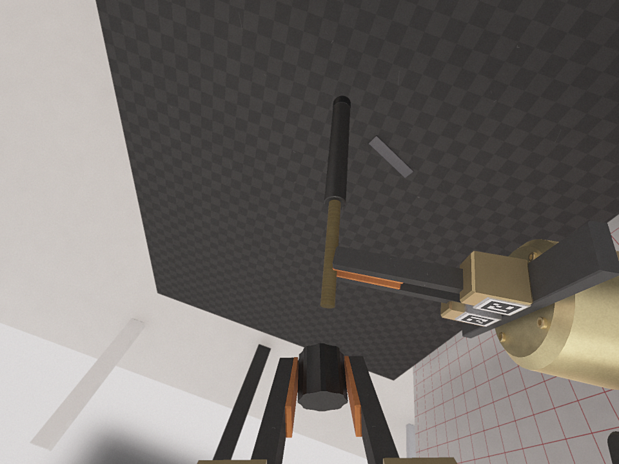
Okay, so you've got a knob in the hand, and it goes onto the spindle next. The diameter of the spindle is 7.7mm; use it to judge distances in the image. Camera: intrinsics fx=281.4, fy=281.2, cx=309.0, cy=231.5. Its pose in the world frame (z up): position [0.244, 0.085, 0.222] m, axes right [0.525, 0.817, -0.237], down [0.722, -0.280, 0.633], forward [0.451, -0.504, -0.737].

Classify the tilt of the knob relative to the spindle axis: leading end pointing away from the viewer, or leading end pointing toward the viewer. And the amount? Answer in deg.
away, 22°

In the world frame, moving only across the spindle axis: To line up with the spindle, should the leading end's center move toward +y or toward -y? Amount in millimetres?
+y, 0.7 mm

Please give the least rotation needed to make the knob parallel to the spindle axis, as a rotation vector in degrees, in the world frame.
[17, 15, -5]

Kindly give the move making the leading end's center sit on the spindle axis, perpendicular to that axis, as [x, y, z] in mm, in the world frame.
[1.5, 0.7, -0.5]

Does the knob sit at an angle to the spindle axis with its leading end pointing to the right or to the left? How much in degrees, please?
left, 6°

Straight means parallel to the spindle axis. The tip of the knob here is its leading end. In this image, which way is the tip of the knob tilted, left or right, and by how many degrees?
Left, 6 degrees

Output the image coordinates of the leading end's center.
(321, 354)

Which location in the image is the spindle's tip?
(327, 306)

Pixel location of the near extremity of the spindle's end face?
(327, 304)

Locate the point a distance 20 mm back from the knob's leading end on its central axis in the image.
(322, 399)

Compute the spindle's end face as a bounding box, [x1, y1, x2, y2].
[320, 304, 334, 308]

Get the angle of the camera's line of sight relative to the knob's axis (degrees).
62°

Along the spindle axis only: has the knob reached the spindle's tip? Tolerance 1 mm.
no

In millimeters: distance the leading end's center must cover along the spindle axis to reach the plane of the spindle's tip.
23.9 mm

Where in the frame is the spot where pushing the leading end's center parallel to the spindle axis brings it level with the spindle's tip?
(324, 305)
